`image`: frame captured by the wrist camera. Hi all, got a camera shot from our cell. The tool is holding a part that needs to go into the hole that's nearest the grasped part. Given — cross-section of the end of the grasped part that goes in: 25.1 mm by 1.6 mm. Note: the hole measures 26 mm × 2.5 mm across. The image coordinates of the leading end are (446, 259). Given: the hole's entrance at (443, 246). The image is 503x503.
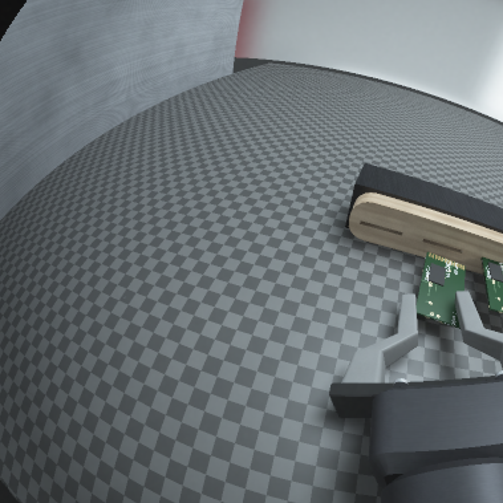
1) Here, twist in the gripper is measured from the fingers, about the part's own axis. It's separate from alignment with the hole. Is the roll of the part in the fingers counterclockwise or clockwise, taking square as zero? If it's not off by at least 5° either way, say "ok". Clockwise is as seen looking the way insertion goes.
Clockwise
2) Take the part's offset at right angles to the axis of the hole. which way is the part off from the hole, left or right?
right
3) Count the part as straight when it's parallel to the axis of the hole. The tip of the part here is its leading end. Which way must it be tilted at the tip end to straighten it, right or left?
left
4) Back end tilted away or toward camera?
toward
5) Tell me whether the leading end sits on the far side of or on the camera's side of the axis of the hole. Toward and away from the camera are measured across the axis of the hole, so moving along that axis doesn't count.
Far side
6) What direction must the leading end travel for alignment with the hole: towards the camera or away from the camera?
Towards
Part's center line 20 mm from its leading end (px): (443, 282)
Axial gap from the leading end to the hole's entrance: 6.5 mm
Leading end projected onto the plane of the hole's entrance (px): (445, 252)
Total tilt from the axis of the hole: 6°
